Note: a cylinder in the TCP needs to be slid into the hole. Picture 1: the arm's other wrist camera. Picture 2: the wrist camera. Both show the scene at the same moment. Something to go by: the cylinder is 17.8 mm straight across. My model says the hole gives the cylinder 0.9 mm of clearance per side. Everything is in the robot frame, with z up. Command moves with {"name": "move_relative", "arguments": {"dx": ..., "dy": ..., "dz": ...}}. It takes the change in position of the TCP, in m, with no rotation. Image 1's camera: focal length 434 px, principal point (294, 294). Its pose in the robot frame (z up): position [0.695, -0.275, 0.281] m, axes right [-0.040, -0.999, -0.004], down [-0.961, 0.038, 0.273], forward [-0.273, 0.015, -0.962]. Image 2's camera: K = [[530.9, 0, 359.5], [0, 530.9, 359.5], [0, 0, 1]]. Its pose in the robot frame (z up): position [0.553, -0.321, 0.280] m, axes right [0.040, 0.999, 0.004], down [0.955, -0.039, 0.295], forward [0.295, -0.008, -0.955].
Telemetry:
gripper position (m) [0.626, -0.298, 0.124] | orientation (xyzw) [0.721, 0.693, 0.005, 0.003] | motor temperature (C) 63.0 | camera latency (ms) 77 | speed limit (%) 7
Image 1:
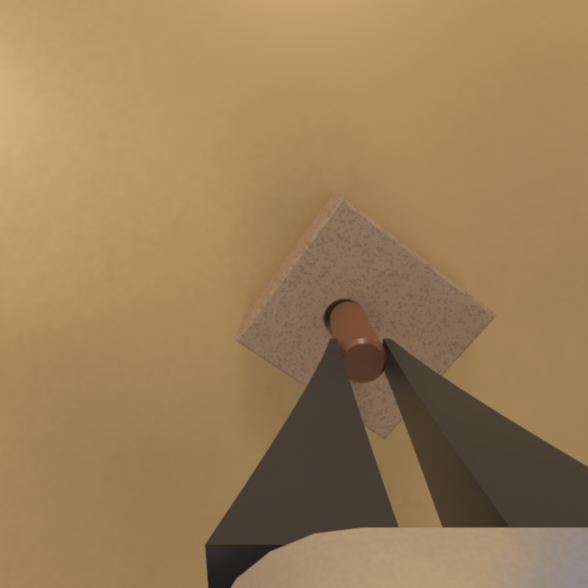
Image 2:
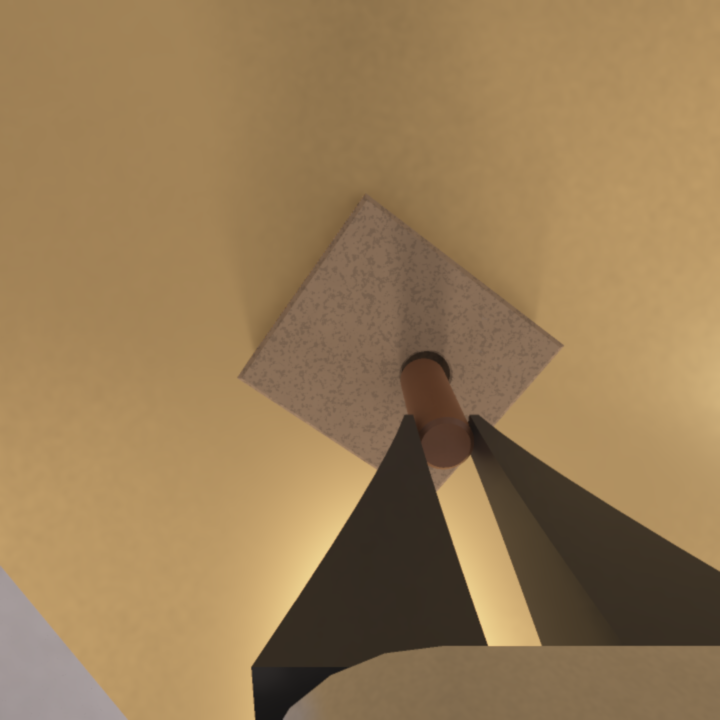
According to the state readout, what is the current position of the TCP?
[0.626, -0.298, 0.124]
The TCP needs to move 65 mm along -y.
{"name": "move_relative", "arguments": {"dx": 0.000, "dy": -0.065, "dz": 0.000}}
